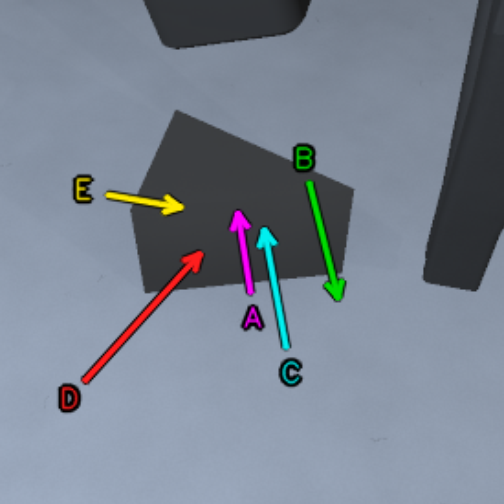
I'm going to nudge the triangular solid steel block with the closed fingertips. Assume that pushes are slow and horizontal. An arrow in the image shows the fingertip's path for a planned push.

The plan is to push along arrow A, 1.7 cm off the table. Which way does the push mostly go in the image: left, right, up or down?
up

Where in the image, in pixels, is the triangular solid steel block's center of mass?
(221, 212)

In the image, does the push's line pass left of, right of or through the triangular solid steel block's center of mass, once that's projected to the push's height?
Right of it

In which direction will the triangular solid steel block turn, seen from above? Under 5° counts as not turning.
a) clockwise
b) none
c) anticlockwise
c
